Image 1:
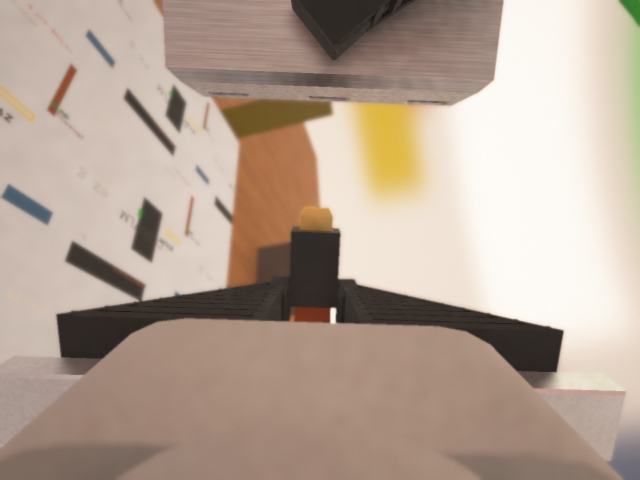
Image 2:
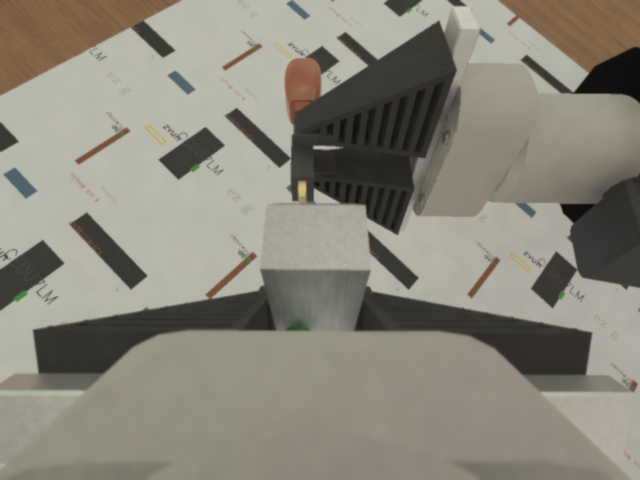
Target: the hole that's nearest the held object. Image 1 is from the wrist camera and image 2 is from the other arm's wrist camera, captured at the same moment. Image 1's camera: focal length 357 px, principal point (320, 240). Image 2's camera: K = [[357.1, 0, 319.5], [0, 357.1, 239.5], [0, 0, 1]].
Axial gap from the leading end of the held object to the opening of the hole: 29.6 mm
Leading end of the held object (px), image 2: (302, 203)
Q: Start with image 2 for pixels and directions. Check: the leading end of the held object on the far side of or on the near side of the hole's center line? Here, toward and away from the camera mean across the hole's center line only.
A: Far side
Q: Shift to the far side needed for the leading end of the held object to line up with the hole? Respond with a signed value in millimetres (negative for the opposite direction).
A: -2.1
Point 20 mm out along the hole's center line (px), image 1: (325, 174)
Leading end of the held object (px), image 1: (316, 207)
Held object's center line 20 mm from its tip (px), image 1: (314, 274)
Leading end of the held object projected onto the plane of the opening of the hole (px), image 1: (320, 98)
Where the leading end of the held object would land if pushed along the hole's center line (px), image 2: (299, 275)
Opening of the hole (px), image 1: (328, 98)
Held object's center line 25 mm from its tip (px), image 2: (302, 154)
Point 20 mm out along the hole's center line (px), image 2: (301, 221)
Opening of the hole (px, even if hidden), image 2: (300, 272)
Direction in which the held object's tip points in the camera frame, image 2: [0.02, 0.84, -0.54]
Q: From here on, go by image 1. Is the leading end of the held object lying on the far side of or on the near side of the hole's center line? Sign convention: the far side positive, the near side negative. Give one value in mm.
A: 0.1
